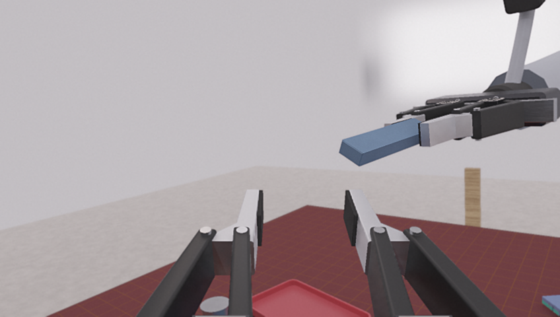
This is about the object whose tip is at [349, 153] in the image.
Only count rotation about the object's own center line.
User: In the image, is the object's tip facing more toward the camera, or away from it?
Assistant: toward
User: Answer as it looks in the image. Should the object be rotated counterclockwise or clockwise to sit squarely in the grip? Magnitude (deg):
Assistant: 27 degrees counterclockwise
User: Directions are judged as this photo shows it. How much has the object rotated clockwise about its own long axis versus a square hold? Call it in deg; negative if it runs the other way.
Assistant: +27
